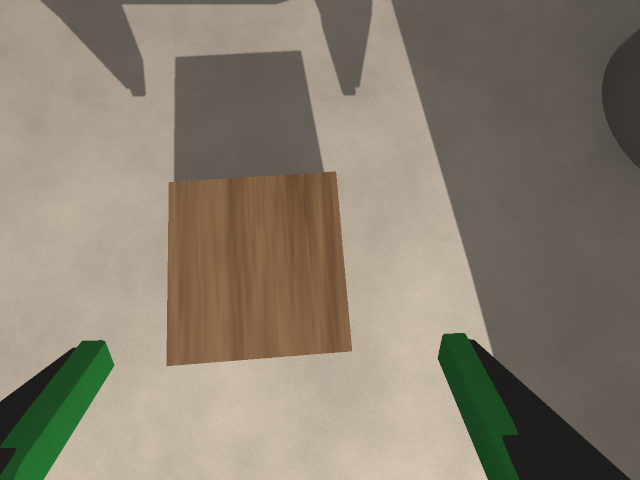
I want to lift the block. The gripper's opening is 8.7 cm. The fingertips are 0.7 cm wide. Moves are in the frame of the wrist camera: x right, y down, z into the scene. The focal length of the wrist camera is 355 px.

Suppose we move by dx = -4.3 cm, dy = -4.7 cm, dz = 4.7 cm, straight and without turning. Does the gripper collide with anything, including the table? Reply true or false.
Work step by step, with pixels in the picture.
Path of the gripper's tip: [276, 349] to [182, 193]
Height above the table: 6.5 cm to 2.8 cm
After 4.5 cm, a finger hits the block at [342, 255].
Answer: true
